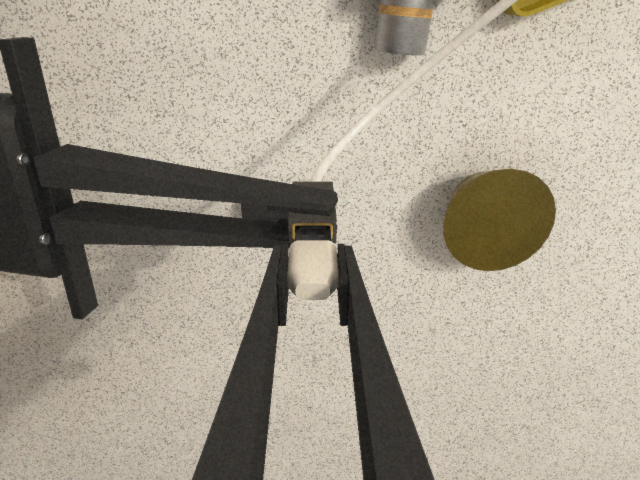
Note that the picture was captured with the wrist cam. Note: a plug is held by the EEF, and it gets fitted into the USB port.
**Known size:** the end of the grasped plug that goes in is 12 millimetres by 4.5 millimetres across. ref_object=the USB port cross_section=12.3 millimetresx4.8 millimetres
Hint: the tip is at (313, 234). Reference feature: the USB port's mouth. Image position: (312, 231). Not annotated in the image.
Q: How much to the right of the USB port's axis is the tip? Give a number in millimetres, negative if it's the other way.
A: 0.2
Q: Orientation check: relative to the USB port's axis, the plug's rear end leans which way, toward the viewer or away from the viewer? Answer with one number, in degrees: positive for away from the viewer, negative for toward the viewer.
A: 0
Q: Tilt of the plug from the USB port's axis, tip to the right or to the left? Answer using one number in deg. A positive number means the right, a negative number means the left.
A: 0
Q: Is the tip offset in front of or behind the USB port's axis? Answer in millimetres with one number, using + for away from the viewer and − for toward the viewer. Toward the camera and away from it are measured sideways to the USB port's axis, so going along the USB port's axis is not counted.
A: -0.8
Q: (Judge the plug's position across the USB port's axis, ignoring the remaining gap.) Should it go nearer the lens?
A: No
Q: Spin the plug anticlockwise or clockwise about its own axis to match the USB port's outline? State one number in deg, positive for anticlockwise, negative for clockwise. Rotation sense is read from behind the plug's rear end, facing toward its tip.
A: 0
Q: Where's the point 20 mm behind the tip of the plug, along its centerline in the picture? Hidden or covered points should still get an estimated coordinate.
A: (312, 263)
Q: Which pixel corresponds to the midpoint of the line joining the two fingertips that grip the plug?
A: (312, 263)
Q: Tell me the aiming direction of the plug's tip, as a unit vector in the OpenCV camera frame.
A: [-0.01, -0.45, 0.89]
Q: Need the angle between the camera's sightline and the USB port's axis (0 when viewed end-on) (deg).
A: 26°
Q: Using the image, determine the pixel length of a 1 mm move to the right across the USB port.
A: 2.9
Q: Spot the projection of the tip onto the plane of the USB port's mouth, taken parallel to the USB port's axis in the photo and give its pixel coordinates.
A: (313, 229)
